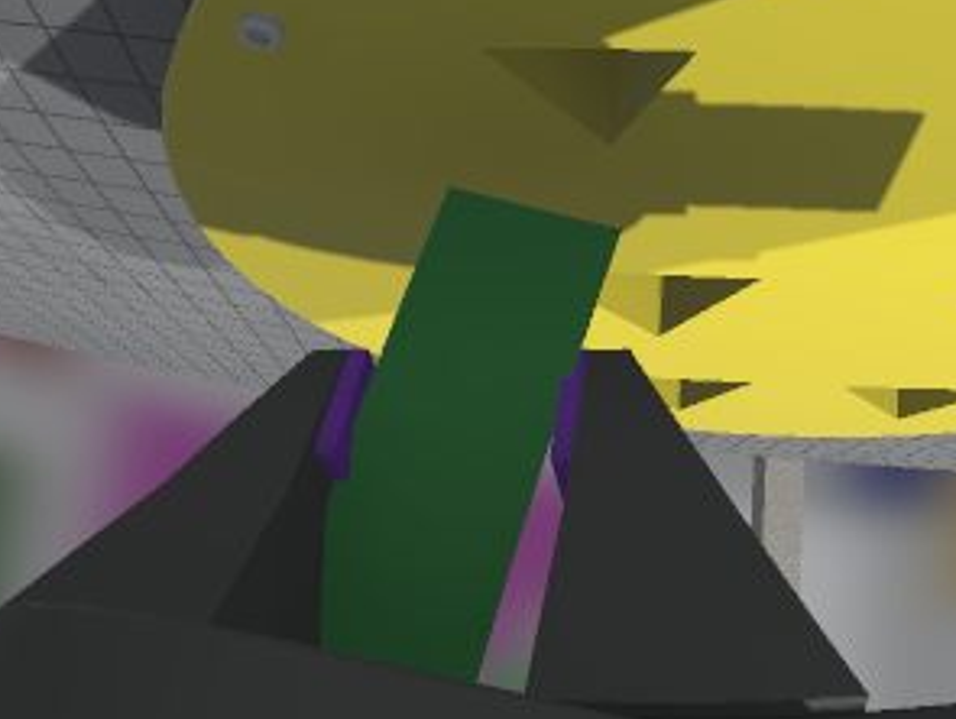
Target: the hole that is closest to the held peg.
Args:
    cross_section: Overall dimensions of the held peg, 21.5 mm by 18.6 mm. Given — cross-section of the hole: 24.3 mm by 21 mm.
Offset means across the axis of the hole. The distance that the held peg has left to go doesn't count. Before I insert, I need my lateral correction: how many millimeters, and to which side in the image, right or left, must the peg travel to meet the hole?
3.3 mm, right
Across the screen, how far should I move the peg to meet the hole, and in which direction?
3.3 mm to the right
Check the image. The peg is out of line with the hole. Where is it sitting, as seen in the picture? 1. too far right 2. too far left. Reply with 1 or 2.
2
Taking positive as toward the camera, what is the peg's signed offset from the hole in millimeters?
-11.7 mm
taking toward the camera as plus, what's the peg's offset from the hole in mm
-11.7 mm
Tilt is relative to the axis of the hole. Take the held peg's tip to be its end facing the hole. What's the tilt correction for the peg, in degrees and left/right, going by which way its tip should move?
12° left
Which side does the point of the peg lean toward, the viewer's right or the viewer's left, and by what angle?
The viewer's right, 12°
